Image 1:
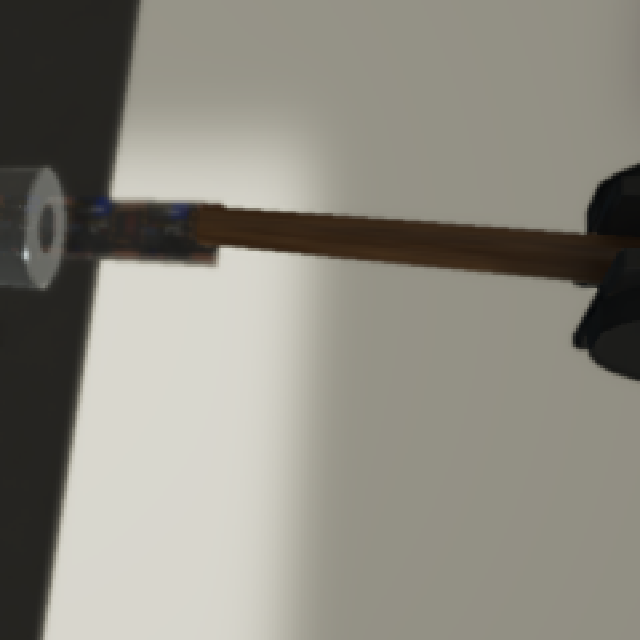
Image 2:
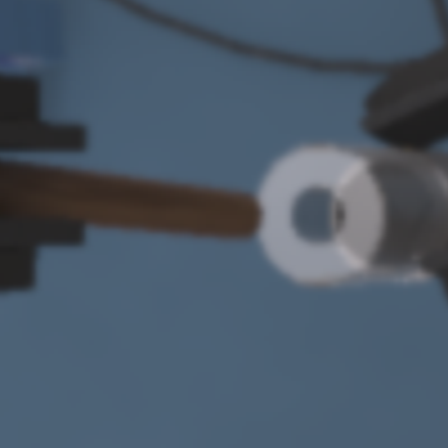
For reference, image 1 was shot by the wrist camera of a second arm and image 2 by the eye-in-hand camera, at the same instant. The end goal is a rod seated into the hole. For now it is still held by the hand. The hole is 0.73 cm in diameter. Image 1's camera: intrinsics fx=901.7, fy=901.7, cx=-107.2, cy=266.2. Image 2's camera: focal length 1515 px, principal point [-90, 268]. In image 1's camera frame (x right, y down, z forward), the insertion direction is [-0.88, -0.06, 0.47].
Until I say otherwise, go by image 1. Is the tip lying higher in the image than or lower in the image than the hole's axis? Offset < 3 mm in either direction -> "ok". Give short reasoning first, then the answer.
Tip at [196, 224], hole at [47, 228]
Gap along the axis ≈ 21.4 mm
Pushed straight in, it lands at [41, 218]
Its miss has a component of 9.6 px up in the image
Scale that way ≈ 6.91 px/mm
Offset = 9.6 / 6.91 = 1.4 mm
Answer: ok
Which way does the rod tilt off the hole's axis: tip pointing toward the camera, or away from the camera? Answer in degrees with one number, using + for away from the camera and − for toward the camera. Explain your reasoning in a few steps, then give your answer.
If it were straight, the rod would be seen about 80° from end-on
It's seen about 78° from end-on
Its back end leans 80 - 78 = 2° toward the camera, so its tip points away from the camera
Answer: 2
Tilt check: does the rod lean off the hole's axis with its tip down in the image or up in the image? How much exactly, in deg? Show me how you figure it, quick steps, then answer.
Tip at [196, 224]
30 mm back along its center line: [462, 247]
If it were straight, that would be at [463, 234]
The difference has a component of 13.3 px down in the image
At about 8.64 px/mm, that's 13.3 / 8.64 = 1.5 mm
Its back end leans asin(1.5 / 30) = 3° that way, so its tip points up in the image
Answer: 3° up
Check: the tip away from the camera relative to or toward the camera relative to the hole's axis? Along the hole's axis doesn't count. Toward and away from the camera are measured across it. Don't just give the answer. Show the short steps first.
Image 1: tip at [196, 224], hole at [47, 228]
Image 2: tip at [245, 216], hole at [317, 215]
Let g be the gap along the axis, d the offset away from image 1's camera, and s the offset downward in image 1
s ≈ -1.4 mm
In image 1 it looks 19.4 mm out along the axis: 0.95 g + 0.32 d = 19.4
In image 2 it looks 7.7 mm out along the axis: 0.48 g + 0.79 d + 0.37 s = 7.7
Solving: g = 21.3 mm, d = -2.5 mm
Answer: Toward
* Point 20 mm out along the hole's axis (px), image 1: [188, 234]
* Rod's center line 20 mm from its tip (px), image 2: [142, 204]
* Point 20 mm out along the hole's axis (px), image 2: [228, 215]
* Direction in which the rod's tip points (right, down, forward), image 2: [0.68, 0.04, 0.73]
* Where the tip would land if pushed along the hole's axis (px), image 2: [339, 216]
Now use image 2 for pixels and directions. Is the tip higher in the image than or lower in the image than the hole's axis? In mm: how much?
0.1 mm lower
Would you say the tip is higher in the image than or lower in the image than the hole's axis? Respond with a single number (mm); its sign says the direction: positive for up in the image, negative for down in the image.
-0.1
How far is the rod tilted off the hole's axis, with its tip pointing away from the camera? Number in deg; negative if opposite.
1
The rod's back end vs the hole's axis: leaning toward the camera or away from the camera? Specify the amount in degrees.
1° toward
